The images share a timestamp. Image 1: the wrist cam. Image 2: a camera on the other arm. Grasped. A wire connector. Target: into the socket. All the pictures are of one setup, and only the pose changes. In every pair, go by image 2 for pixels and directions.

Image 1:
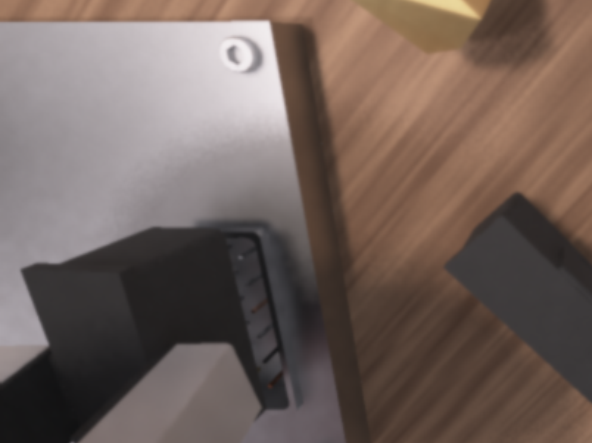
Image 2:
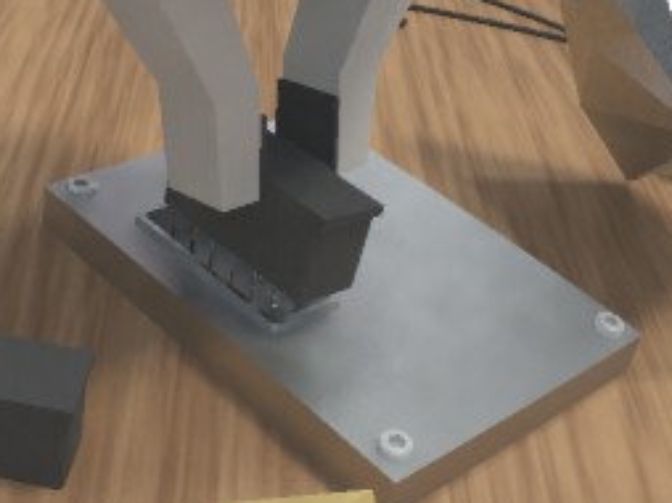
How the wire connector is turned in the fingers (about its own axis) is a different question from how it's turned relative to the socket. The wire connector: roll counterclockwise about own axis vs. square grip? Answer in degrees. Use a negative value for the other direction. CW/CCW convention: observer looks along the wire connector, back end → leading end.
0
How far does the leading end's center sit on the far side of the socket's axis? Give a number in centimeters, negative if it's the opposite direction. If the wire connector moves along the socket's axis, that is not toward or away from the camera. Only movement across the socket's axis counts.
-0.37
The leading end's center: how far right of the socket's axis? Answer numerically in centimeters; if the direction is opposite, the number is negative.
0.32
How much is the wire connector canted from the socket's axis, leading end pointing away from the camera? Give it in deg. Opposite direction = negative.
-4
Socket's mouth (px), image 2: (235, 253)
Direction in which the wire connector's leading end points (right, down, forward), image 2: [-0.14, 0.76, 0.64]

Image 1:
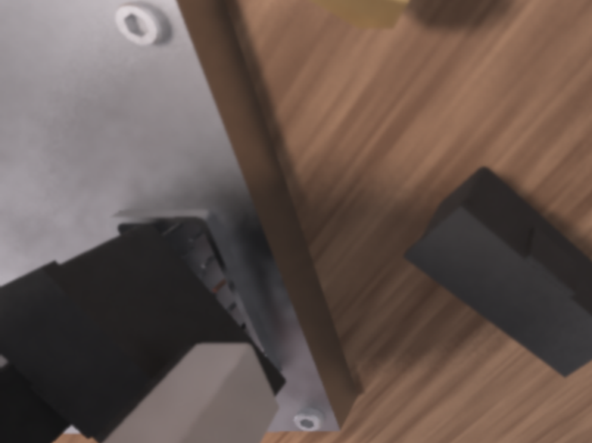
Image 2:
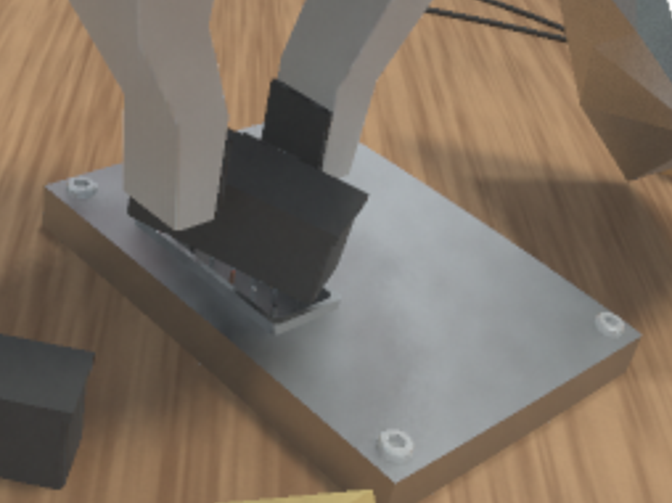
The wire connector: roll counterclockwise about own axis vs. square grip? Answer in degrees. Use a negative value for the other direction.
25
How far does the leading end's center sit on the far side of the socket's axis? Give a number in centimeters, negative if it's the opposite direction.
-0.24
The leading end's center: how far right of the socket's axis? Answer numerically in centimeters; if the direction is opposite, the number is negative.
-0.11
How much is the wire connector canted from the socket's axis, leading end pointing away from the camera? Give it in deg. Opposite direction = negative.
8
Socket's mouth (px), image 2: (235, 253)
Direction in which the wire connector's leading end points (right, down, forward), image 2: [-0.12, 0.61, 0.79]

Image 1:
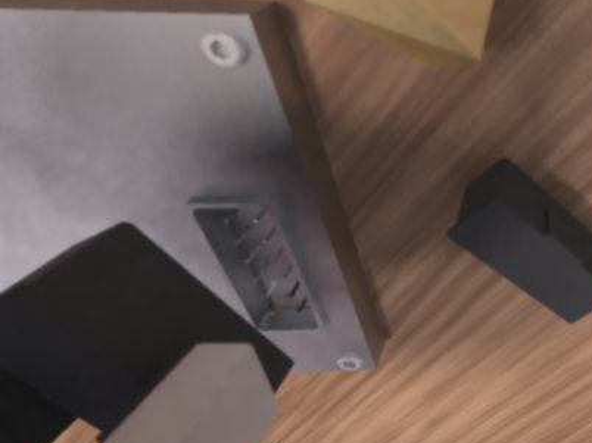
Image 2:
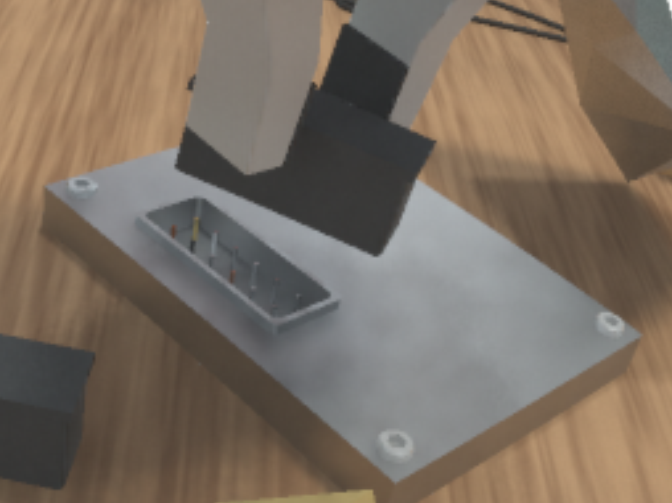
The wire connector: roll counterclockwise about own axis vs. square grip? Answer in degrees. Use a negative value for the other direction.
25
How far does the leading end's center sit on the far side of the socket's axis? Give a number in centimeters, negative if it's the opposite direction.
-0.83
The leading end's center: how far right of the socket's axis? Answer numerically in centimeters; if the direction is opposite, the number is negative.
0.75
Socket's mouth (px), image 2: (235, 253)
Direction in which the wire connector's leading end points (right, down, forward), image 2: [-0.18, 0.70, 0.69]

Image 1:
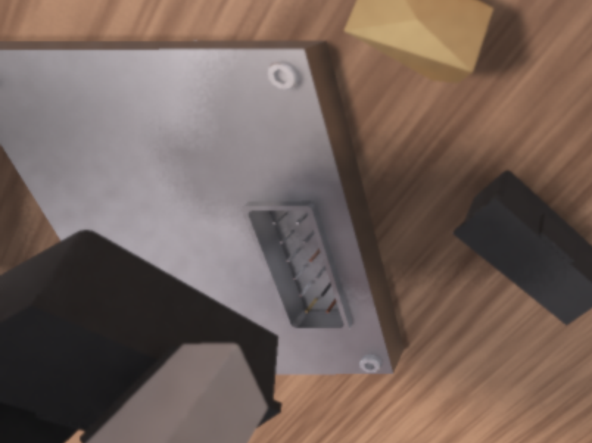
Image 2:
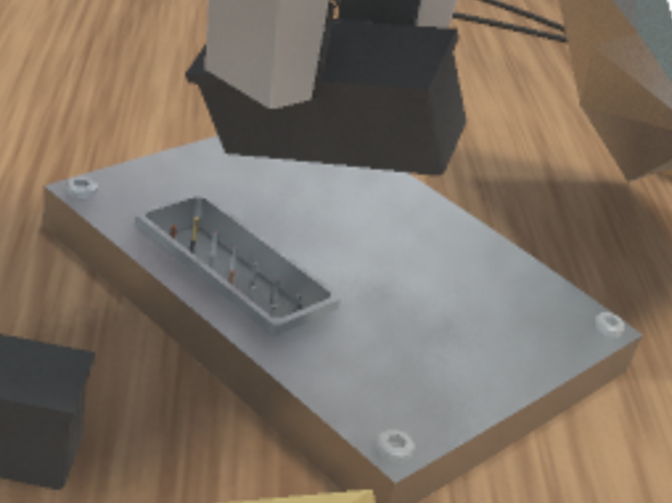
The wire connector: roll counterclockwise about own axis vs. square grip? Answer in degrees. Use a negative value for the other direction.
22
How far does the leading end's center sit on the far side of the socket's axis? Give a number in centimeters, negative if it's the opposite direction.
-1.38
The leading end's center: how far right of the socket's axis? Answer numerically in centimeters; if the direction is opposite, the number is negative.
1.47
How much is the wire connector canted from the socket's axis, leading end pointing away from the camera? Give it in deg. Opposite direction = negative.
15
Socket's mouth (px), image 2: (235, 253)
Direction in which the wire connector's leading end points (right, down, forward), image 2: [0.35, 0.57, 0.74]

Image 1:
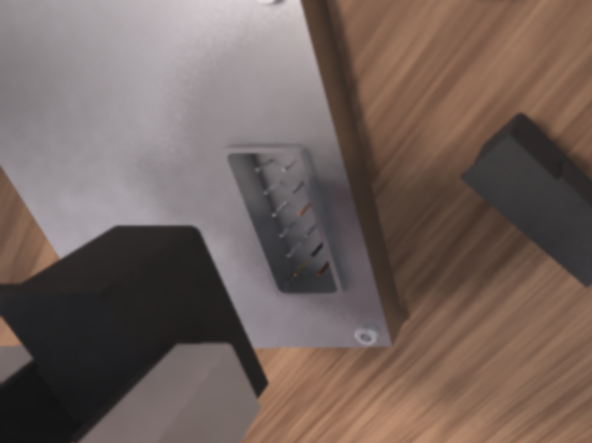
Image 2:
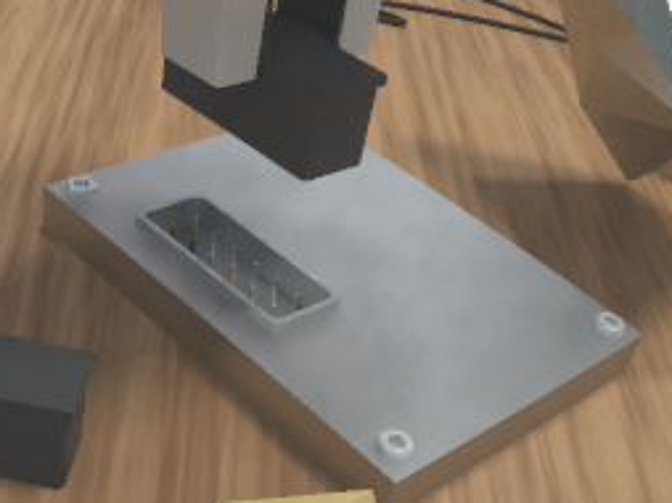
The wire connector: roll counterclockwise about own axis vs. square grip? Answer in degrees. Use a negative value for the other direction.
0
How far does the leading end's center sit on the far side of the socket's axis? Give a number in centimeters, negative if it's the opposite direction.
0.00
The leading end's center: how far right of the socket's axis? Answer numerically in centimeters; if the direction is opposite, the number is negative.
0.00
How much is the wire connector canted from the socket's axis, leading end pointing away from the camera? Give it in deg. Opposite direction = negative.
0
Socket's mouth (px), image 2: (235, 253)
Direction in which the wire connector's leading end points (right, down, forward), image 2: [-0.08, 0.72, 0.69]
